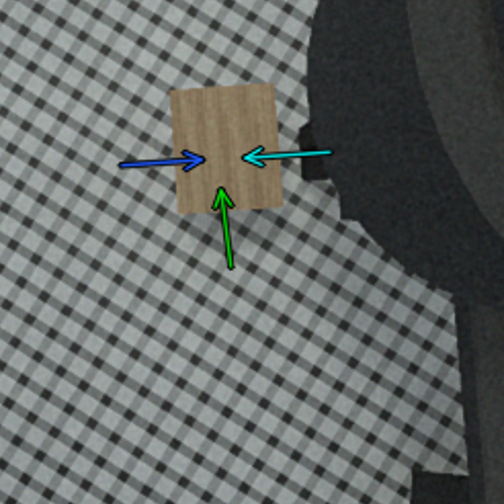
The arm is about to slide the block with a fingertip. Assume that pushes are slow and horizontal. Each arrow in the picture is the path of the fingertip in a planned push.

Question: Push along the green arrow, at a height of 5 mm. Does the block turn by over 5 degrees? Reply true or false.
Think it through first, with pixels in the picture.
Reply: The push goes from (231, 267) to (221, 190).
In the picture, it goes mostly up.
The center of mass is at (220, 155). Projected to the push's height, it's at (217, 159).
The push's line passes through the center of mass.
Pushing up, through the center of mass, slides it with almost no turn.
Answer: false
